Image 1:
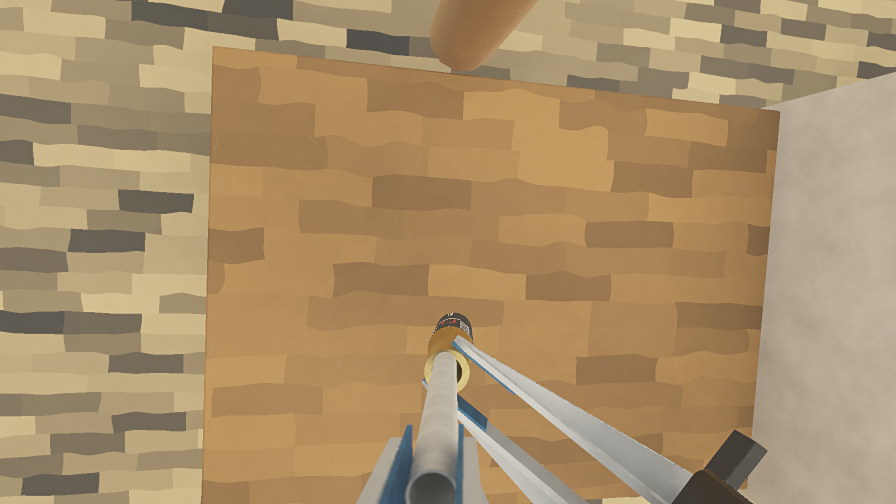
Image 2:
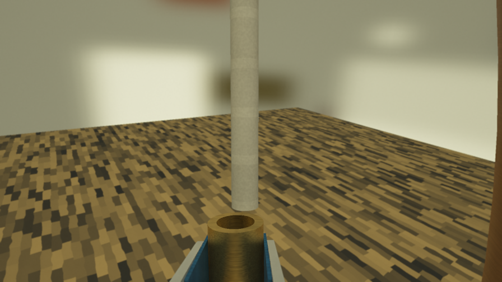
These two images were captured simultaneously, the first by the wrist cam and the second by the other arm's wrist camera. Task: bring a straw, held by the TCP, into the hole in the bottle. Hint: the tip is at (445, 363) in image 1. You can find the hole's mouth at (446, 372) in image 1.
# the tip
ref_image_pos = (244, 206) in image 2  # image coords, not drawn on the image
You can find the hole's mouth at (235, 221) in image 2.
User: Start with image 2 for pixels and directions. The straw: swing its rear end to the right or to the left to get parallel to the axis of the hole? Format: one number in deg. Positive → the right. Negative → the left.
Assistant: -1
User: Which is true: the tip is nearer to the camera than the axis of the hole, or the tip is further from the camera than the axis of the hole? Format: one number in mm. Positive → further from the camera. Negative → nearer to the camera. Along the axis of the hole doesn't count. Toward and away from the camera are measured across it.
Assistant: 3.0
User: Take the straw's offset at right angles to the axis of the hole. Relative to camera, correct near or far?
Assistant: Near
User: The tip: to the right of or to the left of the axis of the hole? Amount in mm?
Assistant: 3.3 mm right
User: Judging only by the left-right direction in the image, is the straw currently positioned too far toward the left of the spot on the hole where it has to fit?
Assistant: No
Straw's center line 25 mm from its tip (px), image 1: (443, 377)
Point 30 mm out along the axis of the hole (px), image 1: (443, 390)
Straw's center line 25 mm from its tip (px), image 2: (244, 134)
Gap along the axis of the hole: 4.2 mm
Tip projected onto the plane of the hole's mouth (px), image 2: (245, 218)
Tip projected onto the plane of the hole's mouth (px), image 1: (445, 361)
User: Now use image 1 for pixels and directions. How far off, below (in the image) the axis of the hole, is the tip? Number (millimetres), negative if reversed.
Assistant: -4.4
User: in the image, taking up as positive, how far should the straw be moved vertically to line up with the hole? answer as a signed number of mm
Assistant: -4.4 mm
